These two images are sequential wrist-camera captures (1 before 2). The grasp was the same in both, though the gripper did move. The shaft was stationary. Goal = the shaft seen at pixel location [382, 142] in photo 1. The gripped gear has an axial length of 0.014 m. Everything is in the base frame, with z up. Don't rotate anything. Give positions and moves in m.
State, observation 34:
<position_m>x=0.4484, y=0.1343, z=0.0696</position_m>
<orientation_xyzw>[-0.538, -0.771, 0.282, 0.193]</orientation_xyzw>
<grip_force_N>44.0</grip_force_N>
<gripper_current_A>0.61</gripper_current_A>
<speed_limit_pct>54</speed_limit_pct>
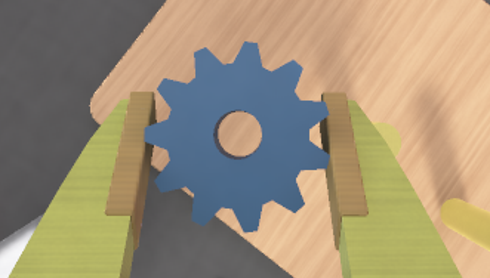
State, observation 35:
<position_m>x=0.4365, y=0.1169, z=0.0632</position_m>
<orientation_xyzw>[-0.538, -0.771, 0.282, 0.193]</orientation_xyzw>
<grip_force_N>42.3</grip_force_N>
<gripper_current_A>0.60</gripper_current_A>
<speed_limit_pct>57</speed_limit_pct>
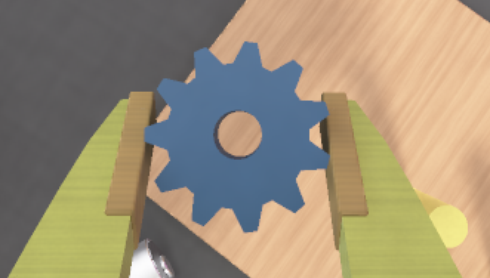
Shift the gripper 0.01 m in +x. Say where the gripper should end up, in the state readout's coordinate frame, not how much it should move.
x=0.4465, y=0.1169, z=0.0632
